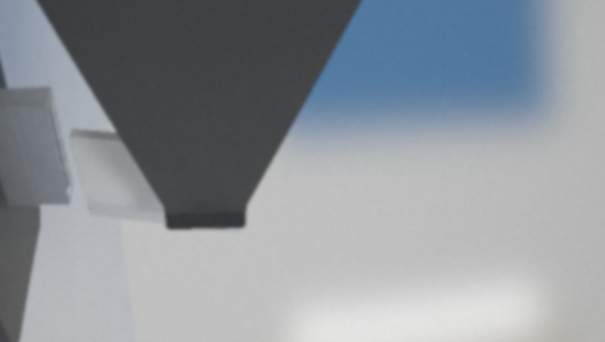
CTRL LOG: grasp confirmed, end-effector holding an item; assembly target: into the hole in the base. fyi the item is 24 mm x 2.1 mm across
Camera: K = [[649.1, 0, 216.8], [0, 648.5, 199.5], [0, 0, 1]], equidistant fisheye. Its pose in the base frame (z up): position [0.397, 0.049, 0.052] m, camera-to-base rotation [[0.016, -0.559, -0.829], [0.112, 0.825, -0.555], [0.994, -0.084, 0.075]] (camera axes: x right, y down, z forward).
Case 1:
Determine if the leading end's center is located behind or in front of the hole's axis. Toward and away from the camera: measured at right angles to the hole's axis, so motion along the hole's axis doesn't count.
In front
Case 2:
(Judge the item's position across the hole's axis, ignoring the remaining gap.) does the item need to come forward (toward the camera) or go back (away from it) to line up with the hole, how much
back, 5 mm
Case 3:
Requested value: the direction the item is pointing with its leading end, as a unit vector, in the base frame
[-0.05, -0.26, -0.96]
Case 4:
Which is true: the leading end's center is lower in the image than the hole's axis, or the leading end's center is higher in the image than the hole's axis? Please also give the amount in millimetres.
Lower, 5 mm
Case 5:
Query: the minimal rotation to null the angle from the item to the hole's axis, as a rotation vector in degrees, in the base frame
[10, -2, 0]
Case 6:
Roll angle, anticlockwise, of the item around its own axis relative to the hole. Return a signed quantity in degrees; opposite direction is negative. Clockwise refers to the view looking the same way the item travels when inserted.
+5
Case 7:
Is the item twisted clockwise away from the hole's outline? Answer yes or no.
No
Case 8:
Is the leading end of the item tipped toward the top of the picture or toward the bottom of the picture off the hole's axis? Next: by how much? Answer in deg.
Up, 7°
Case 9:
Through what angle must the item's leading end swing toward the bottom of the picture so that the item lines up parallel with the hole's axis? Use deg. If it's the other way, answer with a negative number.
+7
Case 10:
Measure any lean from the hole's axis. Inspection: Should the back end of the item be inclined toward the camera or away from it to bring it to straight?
The back end should be inclined 8° away from the camera.
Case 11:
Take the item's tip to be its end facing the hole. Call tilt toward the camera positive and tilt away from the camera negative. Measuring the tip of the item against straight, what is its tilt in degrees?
-8°
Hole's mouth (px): [60, 148]
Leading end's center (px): [81, 174]
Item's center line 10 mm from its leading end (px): [130, 179]
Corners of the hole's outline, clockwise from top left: [51, 97], [70, 185], [69, 194], [49, 105]
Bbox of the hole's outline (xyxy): [49, 97, 70, 194]
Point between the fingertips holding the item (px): [205, 195]
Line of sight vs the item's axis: 72°
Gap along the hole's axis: 5 mm
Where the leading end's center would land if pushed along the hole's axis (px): [56, 175]
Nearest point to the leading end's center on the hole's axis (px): [85, 147]
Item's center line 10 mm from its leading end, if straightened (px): [131, 173]
